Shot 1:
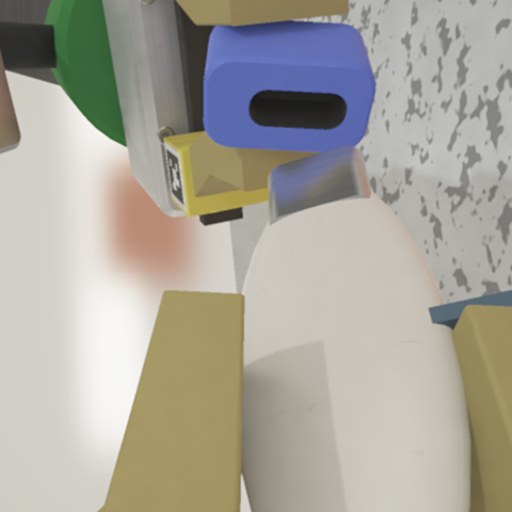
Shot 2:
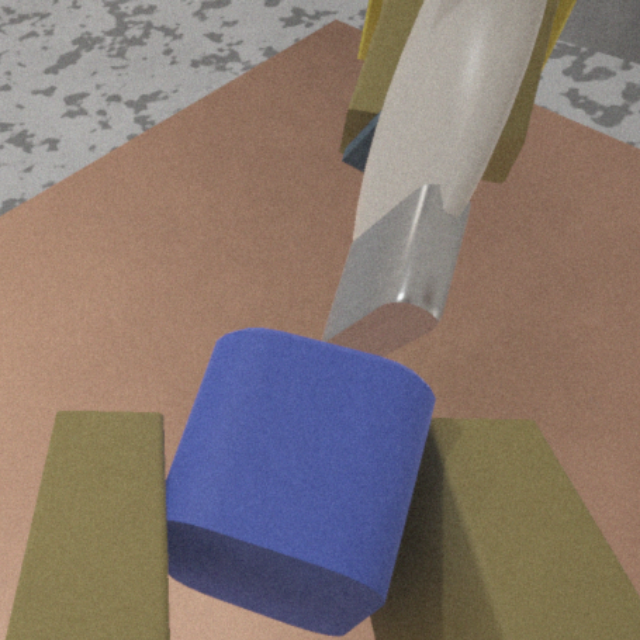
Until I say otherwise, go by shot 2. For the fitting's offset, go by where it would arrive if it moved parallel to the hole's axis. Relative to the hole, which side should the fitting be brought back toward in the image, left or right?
Left
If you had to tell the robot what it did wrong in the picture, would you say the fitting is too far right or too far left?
I'd say it's too far right.
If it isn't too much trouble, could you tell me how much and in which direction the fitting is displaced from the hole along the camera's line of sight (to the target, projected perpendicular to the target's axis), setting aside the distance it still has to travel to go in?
2.8 mm away from the camera
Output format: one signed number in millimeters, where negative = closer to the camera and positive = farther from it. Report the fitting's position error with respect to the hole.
2.8
